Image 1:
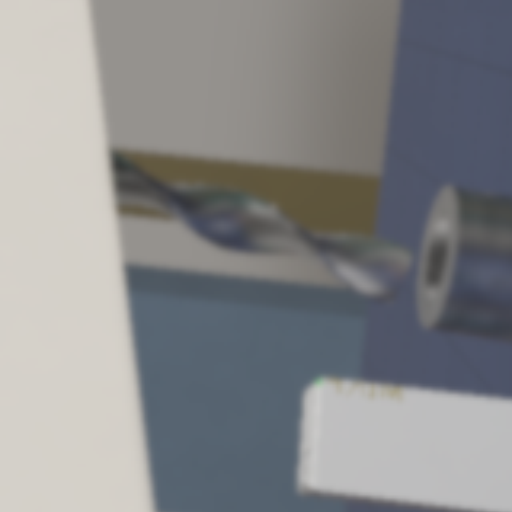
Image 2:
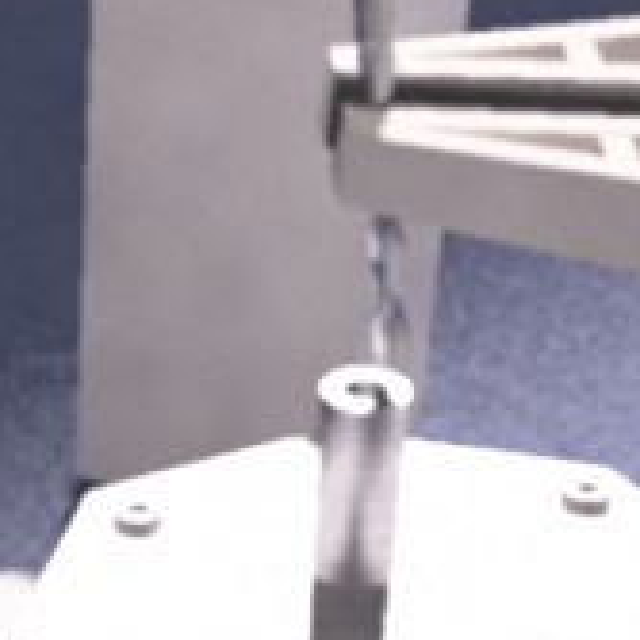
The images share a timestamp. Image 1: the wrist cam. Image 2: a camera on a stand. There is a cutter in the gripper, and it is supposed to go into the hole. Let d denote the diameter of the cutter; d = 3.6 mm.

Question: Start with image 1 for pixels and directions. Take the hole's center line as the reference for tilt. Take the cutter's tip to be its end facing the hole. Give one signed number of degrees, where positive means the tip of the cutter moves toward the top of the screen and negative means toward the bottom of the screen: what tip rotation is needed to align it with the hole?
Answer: 8.9
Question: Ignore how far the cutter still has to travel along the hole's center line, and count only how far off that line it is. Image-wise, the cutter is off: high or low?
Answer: Low
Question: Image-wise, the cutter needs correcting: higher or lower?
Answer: Higher
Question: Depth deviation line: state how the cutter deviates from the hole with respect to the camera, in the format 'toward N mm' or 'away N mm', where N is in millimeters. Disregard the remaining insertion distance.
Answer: toward 1.8 mm
